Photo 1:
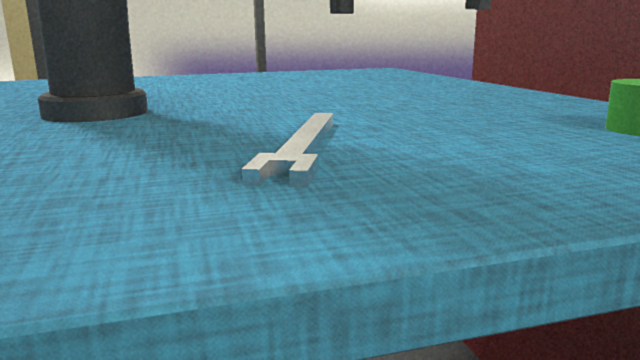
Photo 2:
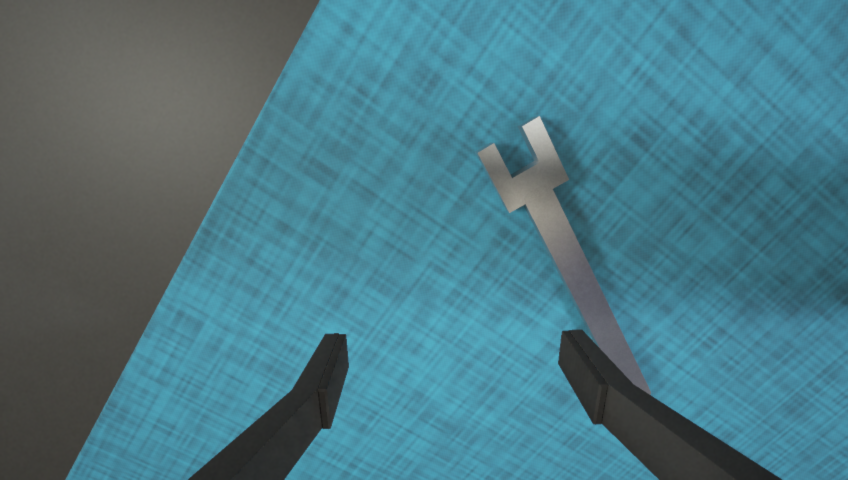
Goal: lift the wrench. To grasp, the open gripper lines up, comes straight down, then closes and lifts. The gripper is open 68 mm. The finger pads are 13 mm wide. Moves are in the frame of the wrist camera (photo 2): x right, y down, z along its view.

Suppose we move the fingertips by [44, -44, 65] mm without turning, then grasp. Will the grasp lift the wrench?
Yes
